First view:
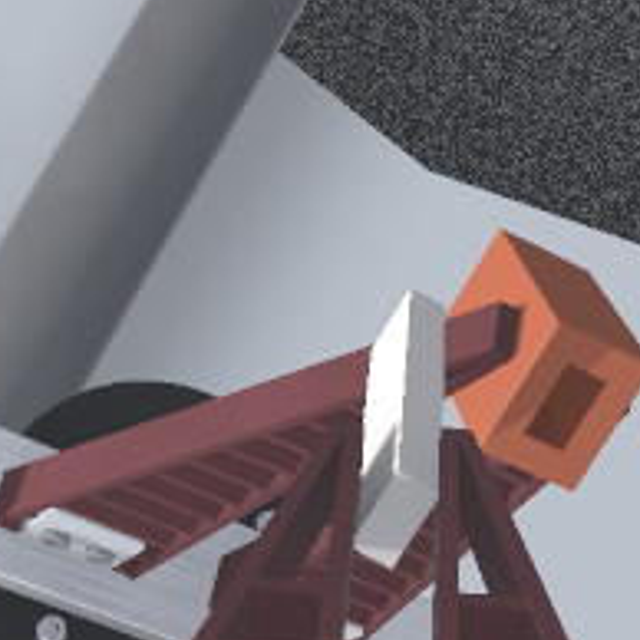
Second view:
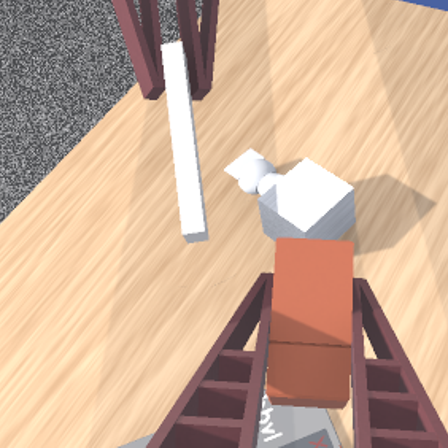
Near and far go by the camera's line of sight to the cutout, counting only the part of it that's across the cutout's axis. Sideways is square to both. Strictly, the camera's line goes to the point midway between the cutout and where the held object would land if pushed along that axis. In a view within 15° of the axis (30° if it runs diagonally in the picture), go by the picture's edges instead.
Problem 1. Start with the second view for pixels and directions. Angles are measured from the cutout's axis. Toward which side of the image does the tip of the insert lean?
Right
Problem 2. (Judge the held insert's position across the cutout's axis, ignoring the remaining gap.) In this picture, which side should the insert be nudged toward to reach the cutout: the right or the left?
It should be nudged toward the right.
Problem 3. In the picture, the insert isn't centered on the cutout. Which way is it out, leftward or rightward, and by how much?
Leftward, 23.5 mm
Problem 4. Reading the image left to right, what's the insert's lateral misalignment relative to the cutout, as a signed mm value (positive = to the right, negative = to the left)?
-23.5 mm
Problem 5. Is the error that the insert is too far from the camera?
Yes
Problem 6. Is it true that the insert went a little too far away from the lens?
Yes
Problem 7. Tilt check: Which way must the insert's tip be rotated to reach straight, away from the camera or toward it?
The tip must be rotated 3° toward the camera.
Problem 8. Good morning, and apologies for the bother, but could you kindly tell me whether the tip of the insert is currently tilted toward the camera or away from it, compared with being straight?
Away
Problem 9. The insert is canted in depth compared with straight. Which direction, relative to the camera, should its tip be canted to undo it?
Toward the camera
